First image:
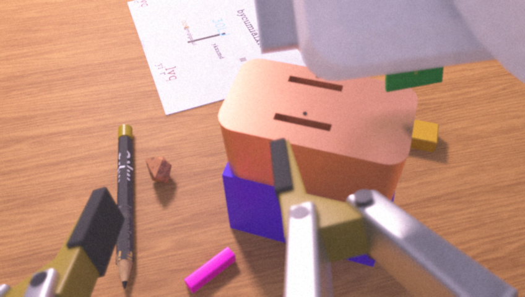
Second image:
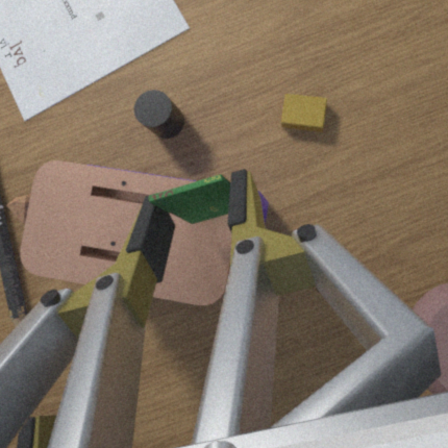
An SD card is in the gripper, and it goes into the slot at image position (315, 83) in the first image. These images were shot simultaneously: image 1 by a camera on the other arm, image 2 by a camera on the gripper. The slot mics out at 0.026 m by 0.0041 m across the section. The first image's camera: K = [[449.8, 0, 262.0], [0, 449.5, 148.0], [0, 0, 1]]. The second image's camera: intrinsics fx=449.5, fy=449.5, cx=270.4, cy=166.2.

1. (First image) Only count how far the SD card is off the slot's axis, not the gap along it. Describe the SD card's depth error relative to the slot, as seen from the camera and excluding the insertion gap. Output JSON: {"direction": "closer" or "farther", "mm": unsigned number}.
{"direction": "closer", "mm": 2.7}

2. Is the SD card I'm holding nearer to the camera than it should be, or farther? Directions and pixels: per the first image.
It's nearer than it should be.

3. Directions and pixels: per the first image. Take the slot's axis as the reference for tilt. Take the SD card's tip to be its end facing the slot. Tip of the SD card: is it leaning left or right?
Right.

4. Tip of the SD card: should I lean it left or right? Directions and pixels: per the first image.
Left.

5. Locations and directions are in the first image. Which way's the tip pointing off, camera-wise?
Toward the camera.

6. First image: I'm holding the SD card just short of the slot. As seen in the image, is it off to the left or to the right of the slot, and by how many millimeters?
To the right, 43.1 mm

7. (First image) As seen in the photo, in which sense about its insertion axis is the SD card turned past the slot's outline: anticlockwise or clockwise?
anticlockwise

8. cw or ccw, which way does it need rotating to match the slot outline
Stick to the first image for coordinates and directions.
cw

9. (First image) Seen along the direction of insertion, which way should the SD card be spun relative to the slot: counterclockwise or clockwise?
It should be spun clockwise.
